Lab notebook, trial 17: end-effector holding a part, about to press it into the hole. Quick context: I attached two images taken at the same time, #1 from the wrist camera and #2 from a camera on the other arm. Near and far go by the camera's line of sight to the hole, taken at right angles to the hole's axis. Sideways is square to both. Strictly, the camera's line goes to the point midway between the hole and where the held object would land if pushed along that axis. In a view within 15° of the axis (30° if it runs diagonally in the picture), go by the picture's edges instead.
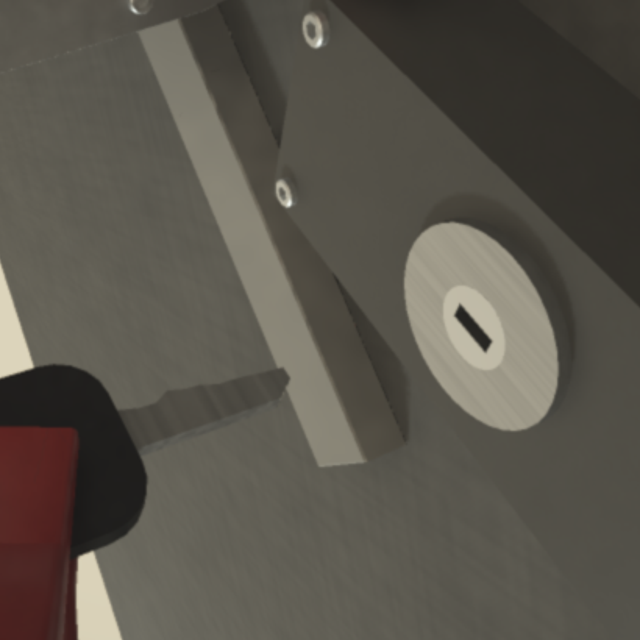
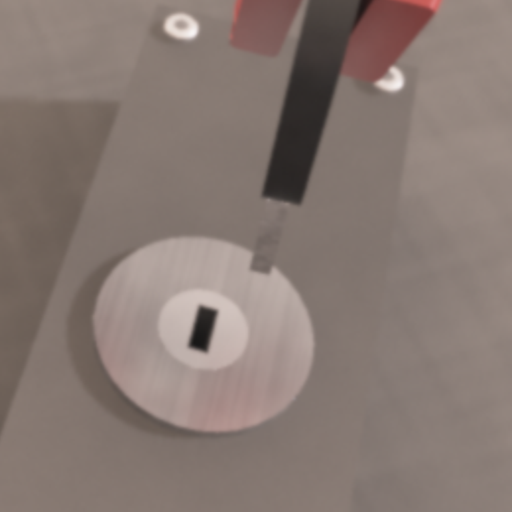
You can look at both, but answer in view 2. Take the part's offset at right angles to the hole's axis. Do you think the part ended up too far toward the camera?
Yes
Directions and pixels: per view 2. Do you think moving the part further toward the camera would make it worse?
Yes
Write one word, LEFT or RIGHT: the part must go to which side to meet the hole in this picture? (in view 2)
LEFT
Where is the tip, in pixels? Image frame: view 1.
[285, 377]
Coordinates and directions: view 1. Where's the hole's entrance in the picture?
[472, 327]
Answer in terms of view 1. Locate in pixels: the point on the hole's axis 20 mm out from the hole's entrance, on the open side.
[355, 376]
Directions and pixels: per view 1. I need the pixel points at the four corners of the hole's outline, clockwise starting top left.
[460, 302], [492, 341], [485, 353], [454, 315]
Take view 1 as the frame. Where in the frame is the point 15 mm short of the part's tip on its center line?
[189, 410]
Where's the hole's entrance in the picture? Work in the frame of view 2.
[203, 328]
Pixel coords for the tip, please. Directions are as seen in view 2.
[261, 265]
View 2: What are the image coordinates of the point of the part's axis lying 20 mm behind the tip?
[289, 157]
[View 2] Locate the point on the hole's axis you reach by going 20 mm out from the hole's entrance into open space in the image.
[232, 255]
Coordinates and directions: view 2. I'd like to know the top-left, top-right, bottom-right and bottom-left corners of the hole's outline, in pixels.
[198, 304], [219, 310], [207, 353], [186, 347]
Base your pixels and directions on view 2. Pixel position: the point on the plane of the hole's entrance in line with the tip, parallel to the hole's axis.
[215, 367]
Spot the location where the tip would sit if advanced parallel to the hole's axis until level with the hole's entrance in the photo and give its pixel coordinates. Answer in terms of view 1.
[444, 313]
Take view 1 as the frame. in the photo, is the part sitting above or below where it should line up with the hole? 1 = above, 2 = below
1
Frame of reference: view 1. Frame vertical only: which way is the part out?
Toward the top
